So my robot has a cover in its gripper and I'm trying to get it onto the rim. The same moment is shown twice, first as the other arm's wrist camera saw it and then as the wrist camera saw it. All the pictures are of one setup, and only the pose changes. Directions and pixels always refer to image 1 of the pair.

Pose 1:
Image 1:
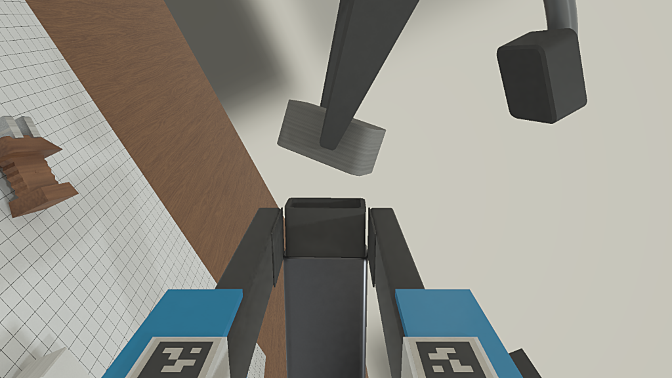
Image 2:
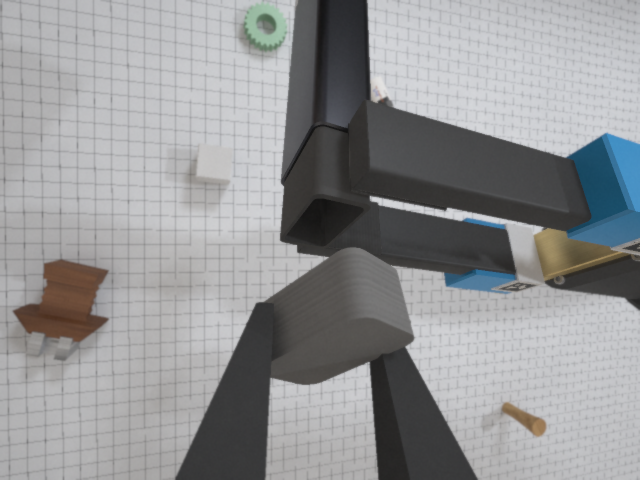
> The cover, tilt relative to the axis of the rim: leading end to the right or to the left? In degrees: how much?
17 deg left
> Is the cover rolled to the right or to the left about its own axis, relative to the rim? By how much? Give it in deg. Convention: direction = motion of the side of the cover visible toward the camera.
22 deg left
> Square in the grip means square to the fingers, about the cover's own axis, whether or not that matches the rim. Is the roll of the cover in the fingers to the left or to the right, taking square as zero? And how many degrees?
29 deg left
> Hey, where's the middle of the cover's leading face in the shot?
(324, 158)
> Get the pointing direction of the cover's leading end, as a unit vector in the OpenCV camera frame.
[-0.29, 0.92, 0.24]

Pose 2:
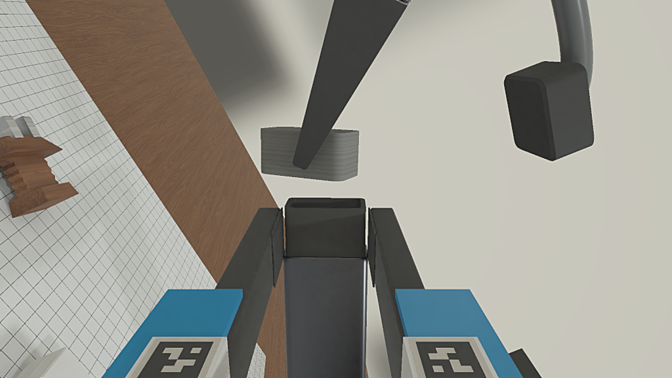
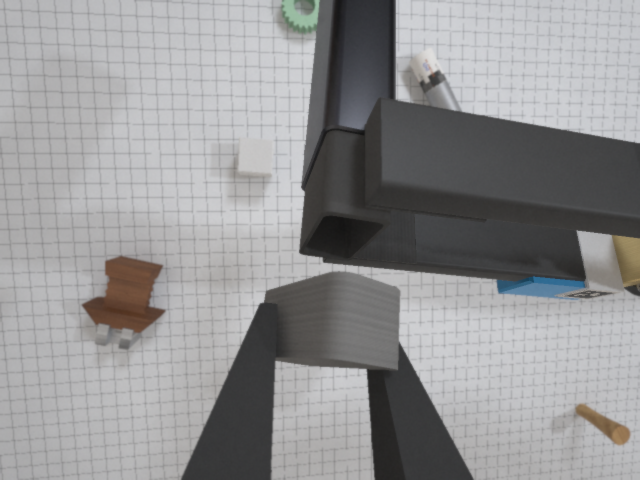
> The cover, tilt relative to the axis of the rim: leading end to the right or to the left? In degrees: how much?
1 deg left
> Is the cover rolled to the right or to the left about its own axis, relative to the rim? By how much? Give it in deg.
23 deg left
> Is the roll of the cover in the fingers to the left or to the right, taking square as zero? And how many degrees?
22 deg left
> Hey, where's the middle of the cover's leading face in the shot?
(309, 173)
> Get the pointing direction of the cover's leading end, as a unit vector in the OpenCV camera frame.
[-0.02, 0.98, 0.20]

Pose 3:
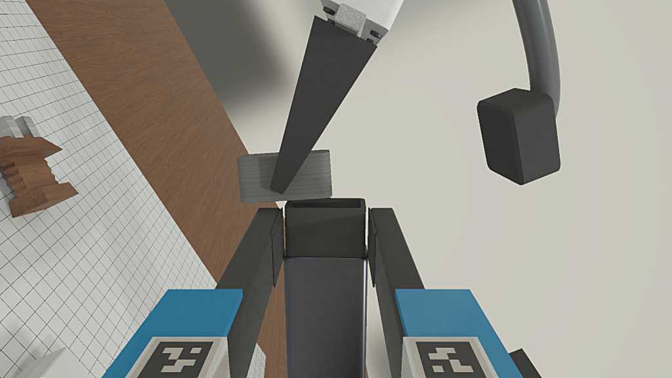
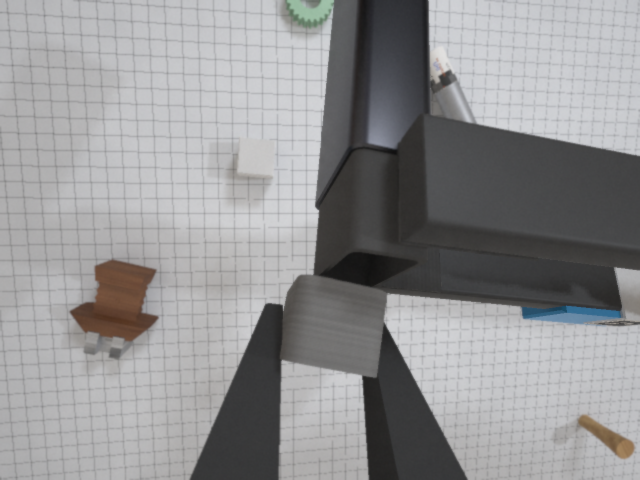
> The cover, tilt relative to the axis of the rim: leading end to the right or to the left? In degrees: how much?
3 deg right
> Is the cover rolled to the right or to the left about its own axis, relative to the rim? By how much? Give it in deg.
4 deg right
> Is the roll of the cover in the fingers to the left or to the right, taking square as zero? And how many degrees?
4 deg right
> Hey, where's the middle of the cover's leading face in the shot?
(287, 196)
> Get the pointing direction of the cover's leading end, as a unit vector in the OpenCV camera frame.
[0.06, 0.99, 0.16]

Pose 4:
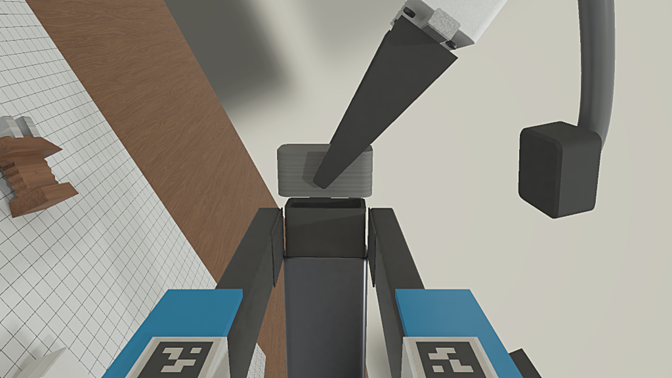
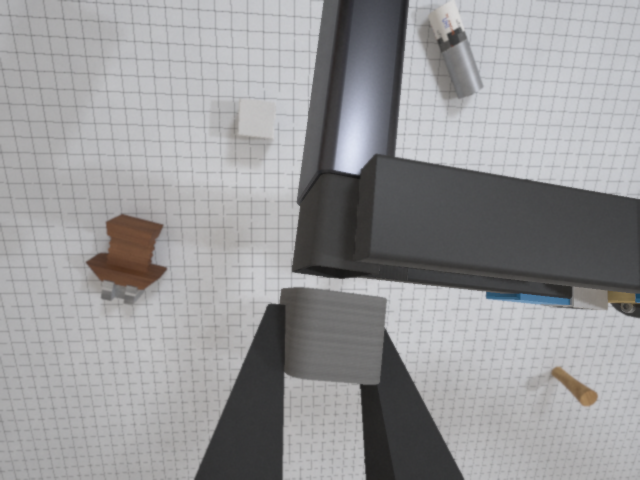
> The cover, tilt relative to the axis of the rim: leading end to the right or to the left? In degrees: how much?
0 deg
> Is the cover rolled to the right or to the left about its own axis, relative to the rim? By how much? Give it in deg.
0 deg
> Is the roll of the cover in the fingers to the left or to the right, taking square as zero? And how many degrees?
0 deg
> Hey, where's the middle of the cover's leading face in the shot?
(325, 190)
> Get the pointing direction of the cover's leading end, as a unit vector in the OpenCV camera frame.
[0.00, 0.97, 0.25]

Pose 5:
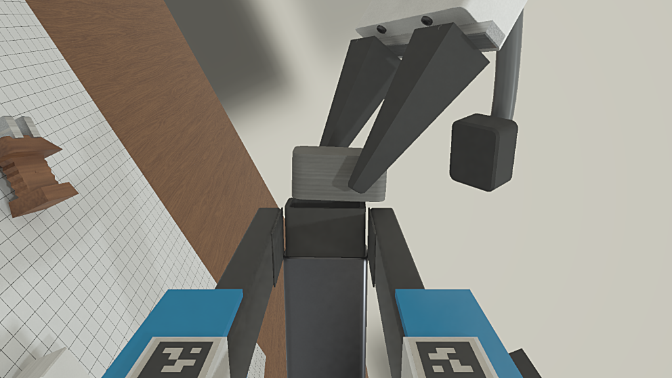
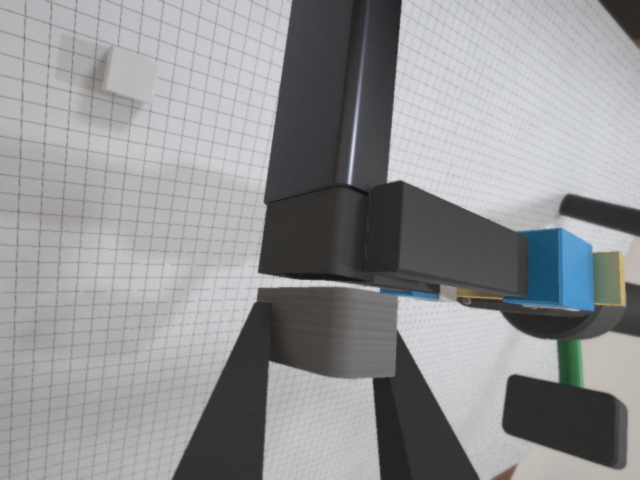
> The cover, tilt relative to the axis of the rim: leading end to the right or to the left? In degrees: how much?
2 deg left
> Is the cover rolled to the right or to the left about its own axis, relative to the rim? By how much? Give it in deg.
2 deg right
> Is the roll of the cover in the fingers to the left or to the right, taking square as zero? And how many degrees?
27 deg left
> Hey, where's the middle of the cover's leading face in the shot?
(338, 194)
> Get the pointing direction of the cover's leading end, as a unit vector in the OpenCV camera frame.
[-0.04, 0.97, 0.25]

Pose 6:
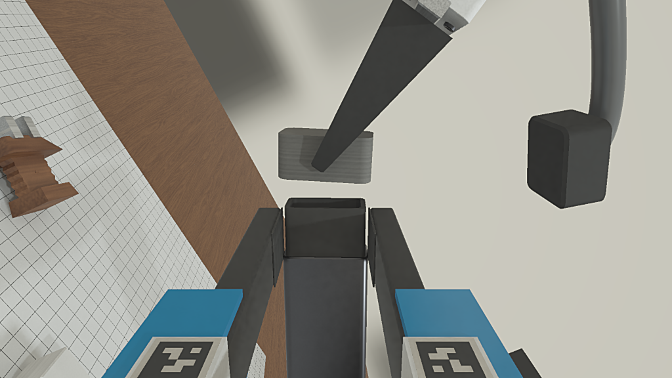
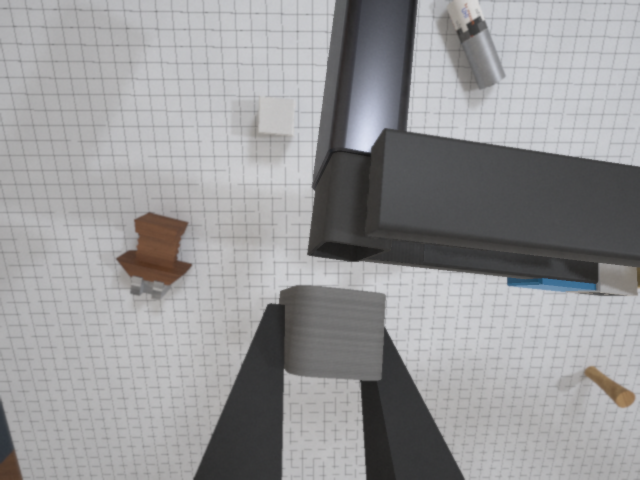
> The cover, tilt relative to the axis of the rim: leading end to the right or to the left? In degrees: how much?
2 deg left
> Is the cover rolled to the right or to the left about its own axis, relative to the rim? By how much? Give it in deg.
4 deg left
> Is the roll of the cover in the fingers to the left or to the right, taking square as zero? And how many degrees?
0 deg
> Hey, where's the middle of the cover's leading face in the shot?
(325, 175)
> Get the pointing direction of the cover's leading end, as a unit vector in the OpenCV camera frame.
[-0.03, 0.96, 0.27]
